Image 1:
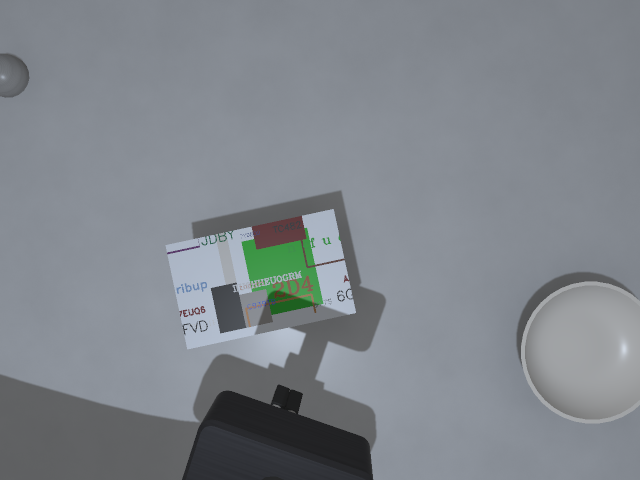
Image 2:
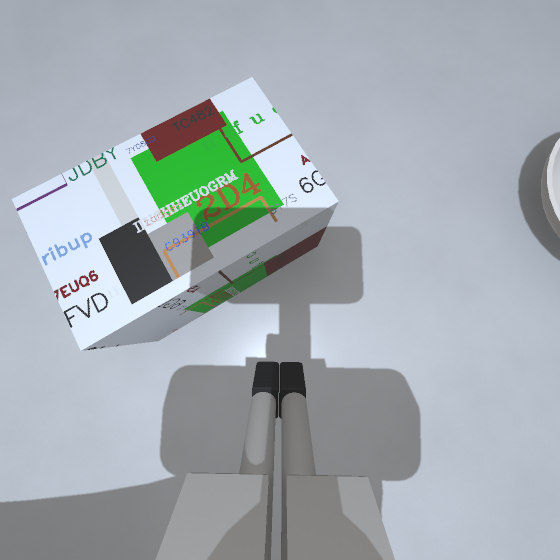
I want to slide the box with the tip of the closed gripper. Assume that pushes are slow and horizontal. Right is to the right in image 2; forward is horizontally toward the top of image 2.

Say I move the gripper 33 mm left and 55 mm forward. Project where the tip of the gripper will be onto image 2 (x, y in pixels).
[205, 244]

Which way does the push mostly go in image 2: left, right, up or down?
up

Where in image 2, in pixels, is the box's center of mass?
[198, 228]

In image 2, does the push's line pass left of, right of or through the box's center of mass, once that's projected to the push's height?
Through it

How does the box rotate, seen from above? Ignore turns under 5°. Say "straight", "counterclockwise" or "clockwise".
straight
